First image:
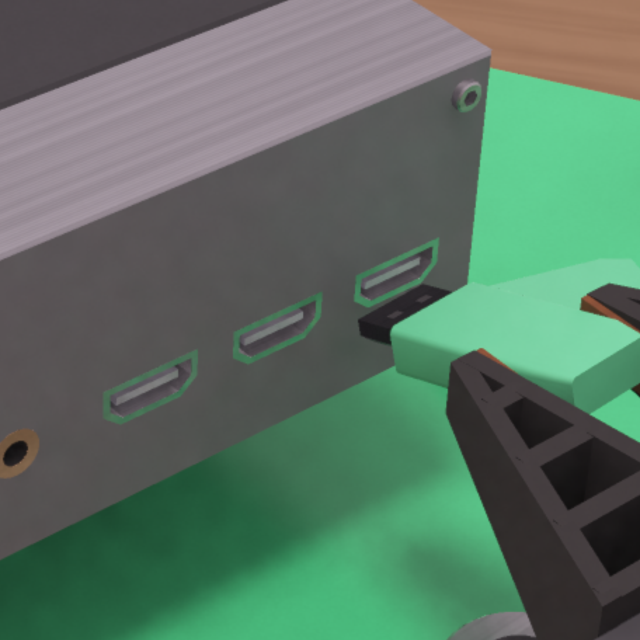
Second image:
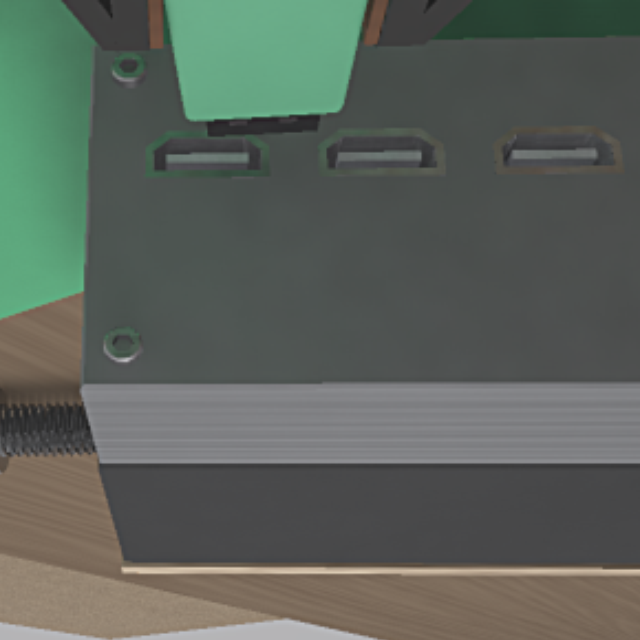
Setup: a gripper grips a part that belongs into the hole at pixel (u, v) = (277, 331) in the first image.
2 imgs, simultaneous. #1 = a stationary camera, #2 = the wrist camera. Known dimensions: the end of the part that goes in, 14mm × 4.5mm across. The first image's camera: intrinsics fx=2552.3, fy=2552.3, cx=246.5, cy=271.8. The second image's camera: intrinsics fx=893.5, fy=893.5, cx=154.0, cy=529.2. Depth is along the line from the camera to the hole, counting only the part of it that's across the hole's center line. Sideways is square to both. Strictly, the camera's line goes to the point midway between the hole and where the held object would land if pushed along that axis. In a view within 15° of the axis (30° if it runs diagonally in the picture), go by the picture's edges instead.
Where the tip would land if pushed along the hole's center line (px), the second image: (258,152)
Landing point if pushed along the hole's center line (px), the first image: (361,292)
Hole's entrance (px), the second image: (381,152)
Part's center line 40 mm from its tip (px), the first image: (593,372)

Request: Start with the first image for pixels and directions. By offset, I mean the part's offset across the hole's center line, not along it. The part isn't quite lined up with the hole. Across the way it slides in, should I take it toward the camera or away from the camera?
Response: toward

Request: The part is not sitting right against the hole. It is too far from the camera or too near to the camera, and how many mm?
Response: Too far from the camera, by 11.2 mm.
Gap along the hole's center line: 6.8 mm
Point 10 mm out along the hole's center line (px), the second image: (398,98)
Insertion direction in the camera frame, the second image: [0.03, 0.26, 0.97]

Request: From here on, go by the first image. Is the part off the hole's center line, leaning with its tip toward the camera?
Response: No

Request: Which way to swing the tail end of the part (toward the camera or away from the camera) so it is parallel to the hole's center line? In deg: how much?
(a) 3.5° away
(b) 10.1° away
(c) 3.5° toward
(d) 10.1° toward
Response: b
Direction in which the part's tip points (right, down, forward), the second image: [0.11, -0.04, 0.99]

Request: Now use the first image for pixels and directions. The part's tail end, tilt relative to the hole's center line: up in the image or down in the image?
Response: Up

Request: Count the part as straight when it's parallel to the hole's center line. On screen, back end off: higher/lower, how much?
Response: Higher, 14.7°
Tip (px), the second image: (262,117)
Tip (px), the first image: (391,314)
